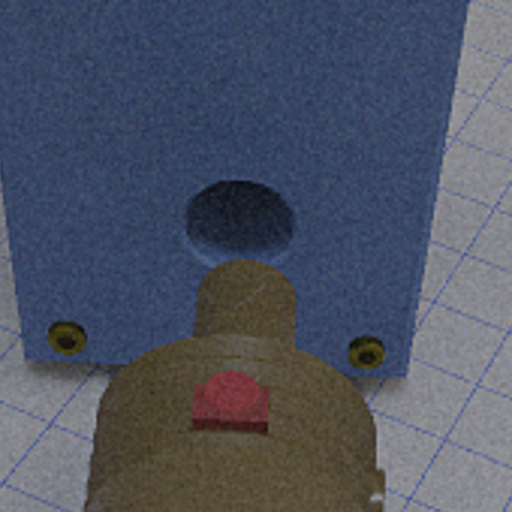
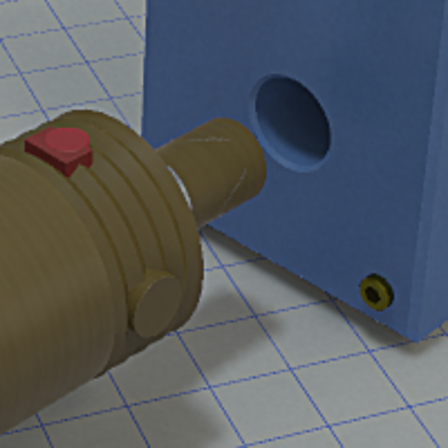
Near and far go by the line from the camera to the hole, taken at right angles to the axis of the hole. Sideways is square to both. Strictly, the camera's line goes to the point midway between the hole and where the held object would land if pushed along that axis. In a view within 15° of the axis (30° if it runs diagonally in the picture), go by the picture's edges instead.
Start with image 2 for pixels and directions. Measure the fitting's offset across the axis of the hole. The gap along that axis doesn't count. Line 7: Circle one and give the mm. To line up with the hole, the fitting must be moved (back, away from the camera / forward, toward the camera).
Back, away from the camera, 1.3 mm

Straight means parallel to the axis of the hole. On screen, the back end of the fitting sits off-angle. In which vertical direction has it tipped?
Up

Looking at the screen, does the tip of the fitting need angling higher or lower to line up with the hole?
Higher

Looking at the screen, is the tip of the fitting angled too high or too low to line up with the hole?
Too low
